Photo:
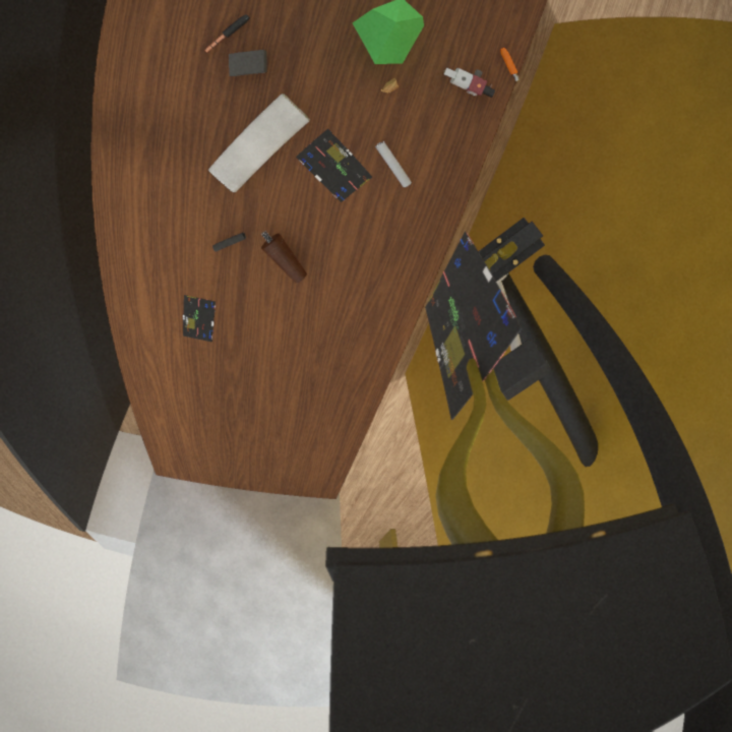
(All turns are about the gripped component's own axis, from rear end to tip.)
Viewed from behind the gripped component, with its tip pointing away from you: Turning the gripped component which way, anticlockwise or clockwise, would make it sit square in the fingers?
Anticlockwise
